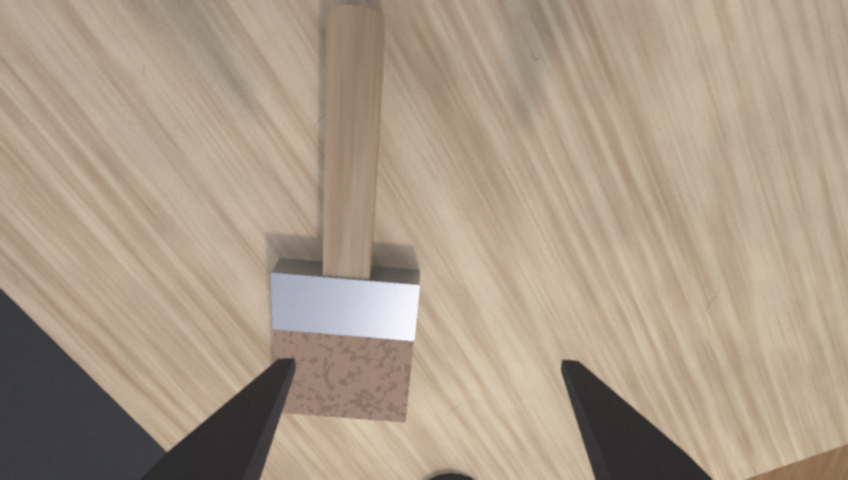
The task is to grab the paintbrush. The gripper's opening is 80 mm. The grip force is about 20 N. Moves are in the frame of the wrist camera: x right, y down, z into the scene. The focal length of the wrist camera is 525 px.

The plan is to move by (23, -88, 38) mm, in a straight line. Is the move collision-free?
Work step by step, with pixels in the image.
Path of the gripper's tip: (428, 363) to (489, 105)
Height above the table: 63 mm to -9 mm
After 70 mm, a finger hits the paintbrush at (361, 173).
Answer: No

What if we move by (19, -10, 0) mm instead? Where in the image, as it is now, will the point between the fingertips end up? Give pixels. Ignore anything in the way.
(489, 329)

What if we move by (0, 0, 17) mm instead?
(427, 351)

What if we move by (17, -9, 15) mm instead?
(478, 325)

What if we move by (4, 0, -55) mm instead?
(448, 429)

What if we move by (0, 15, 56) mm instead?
(427, 367)

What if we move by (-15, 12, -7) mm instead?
(374, 410)

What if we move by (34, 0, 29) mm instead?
(523, 344)

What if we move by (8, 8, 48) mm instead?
(447, 356)
